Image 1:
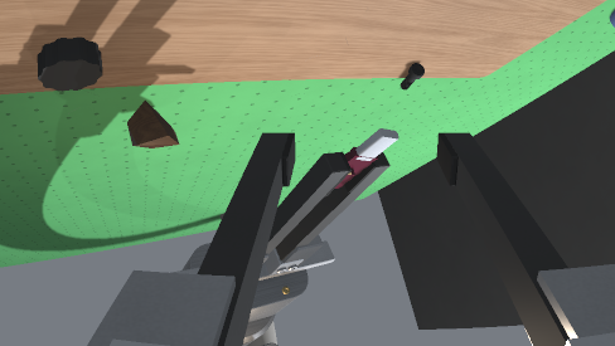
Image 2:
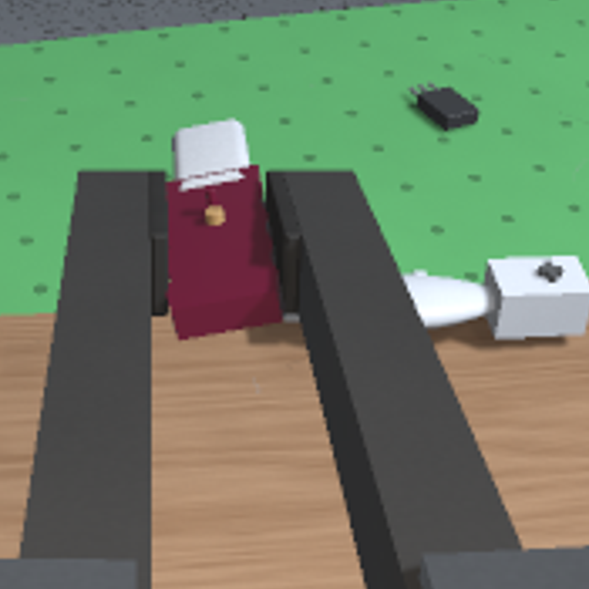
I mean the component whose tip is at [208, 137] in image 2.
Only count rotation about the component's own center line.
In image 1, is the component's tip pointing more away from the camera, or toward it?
toward

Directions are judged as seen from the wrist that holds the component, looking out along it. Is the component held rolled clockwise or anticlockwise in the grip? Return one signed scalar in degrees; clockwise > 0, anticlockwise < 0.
-12
